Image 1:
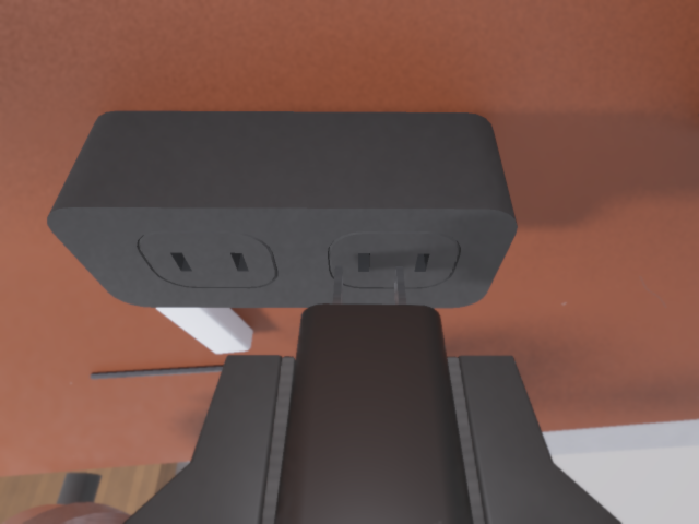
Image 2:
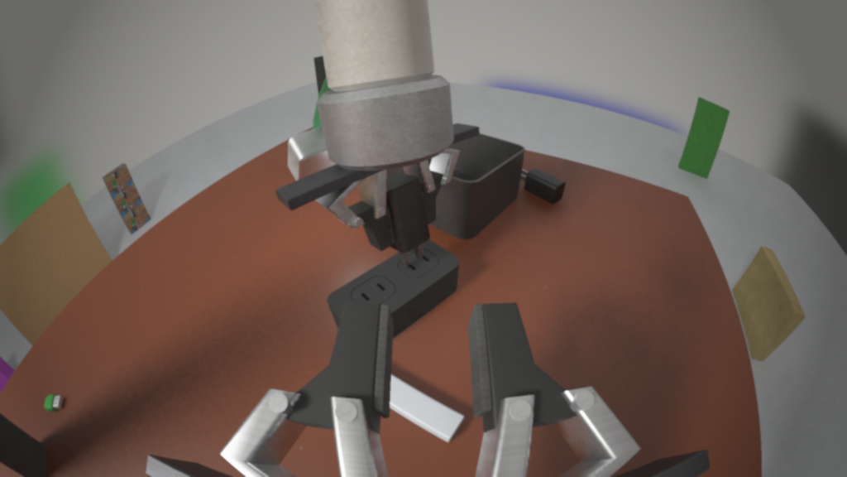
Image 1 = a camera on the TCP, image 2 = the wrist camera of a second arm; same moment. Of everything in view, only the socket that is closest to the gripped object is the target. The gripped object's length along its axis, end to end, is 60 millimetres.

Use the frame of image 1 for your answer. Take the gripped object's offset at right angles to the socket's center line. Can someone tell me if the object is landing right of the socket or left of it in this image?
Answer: It's landing left of it.
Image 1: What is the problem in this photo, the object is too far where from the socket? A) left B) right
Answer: A
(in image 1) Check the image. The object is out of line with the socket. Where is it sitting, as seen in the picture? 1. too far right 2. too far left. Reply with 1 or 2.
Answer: 2
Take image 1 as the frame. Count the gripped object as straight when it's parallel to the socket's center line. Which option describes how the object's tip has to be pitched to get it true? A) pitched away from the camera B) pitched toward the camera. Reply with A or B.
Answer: B
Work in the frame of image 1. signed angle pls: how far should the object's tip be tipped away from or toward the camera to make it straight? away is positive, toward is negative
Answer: -12.8°
